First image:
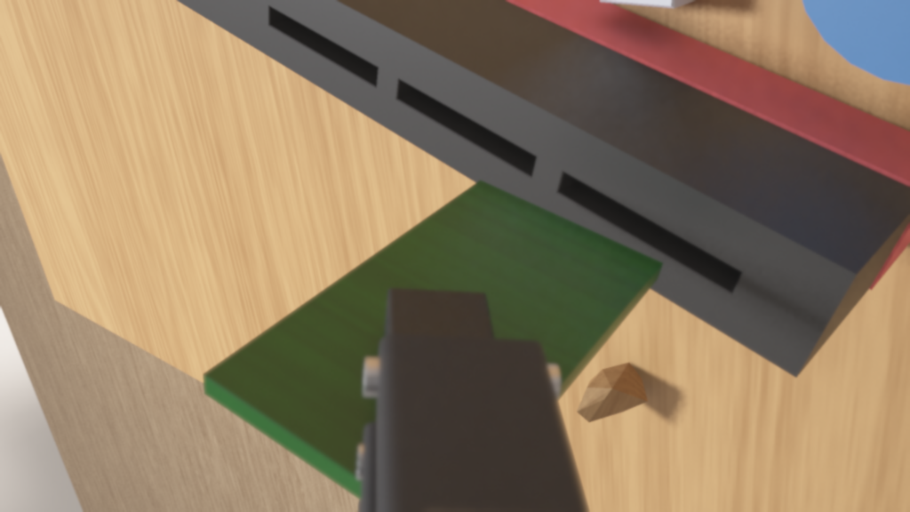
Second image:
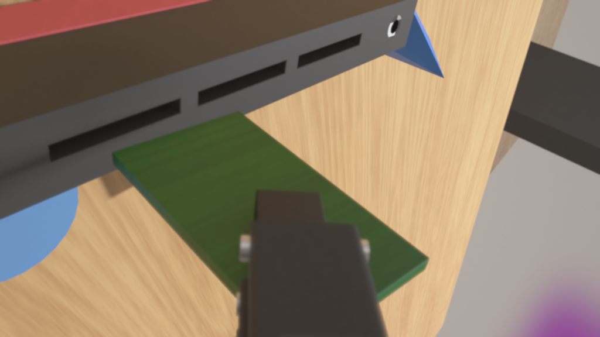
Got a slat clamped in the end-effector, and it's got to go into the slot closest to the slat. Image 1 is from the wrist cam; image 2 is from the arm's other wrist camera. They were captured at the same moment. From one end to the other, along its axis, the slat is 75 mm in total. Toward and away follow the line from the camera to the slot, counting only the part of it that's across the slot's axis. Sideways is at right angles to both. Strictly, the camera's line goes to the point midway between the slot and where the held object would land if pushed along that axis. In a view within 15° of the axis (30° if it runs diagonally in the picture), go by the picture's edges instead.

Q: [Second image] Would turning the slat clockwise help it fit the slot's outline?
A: Yes.
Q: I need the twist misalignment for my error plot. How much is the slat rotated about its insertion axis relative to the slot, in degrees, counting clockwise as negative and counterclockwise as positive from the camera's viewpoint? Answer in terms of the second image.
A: 2°
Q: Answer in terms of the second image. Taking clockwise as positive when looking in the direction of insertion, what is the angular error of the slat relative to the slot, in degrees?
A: -2°
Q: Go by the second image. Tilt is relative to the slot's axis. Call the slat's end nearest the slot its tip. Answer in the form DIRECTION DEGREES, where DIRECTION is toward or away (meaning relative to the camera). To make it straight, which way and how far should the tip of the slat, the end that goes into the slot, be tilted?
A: toward 5
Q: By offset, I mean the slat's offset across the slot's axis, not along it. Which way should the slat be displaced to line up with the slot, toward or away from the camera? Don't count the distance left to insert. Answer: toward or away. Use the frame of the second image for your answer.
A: toward
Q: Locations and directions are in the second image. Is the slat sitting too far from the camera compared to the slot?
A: Yes
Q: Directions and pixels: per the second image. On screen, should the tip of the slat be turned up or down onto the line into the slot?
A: down
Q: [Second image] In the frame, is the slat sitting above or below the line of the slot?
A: Above
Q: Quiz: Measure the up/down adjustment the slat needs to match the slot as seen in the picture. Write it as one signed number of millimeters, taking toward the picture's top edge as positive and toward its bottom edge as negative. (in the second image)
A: -7.8 mm
